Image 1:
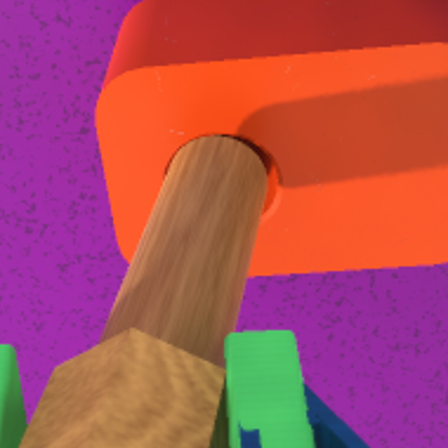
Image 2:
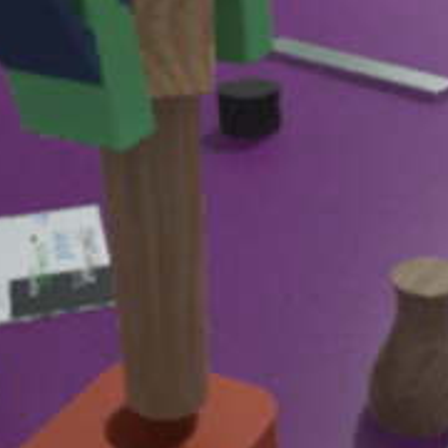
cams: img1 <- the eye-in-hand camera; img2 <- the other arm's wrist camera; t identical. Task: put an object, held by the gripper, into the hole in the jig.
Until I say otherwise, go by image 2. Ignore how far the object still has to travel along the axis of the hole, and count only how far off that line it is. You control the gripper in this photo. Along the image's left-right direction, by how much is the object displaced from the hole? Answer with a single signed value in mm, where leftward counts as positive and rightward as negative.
-4.5 mm
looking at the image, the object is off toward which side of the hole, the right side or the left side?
the right side
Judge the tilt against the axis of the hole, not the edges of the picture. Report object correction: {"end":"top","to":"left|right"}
{"end":"top","to":"left"}
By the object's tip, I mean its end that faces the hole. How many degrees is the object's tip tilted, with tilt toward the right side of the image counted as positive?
-5°
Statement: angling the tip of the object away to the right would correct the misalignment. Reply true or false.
true
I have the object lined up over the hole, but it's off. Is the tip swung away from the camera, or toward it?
Toward the camera.
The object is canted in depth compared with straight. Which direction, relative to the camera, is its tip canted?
Toward the camera
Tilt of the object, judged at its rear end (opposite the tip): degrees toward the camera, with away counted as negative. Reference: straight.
-4°
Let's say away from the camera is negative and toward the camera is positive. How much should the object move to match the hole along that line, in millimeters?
-4.3 mm
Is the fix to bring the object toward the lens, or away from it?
Away from the lens, 4.3 mm.
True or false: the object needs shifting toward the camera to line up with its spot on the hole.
False
